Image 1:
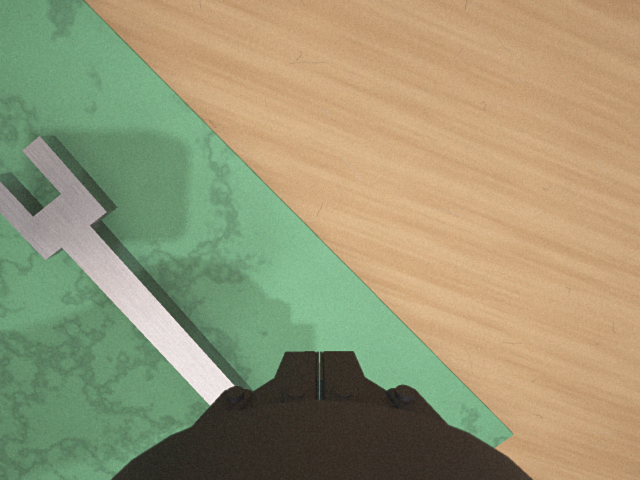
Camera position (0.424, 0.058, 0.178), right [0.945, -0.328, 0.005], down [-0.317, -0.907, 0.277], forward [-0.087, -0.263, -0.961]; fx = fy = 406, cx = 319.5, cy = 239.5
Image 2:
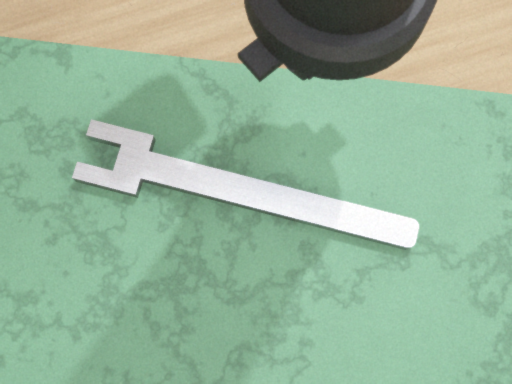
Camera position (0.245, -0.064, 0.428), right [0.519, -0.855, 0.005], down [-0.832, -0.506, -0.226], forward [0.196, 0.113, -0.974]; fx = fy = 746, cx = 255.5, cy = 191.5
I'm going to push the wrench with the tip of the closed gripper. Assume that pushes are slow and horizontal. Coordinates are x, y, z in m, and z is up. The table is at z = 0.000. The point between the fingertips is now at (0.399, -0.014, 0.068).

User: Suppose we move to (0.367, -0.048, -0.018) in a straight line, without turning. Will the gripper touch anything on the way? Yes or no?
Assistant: Yes
